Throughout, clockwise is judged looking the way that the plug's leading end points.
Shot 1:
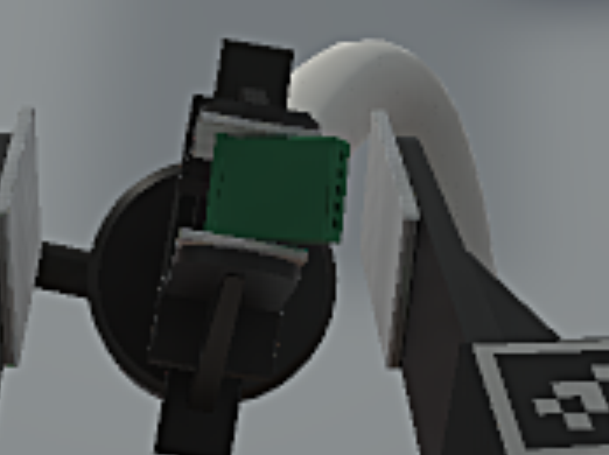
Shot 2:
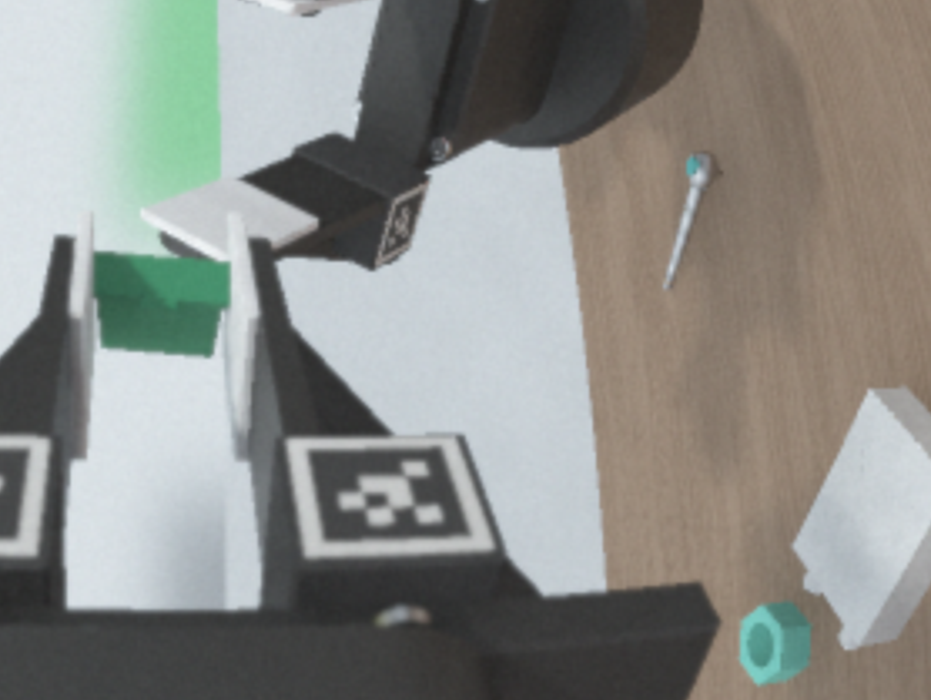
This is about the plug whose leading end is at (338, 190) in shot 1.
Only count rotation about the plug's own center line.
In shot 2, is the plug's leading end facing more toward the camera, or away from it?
away
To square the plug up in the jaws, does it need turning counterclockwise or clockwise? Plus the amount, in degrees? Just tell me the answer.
5 deg counterclockwise
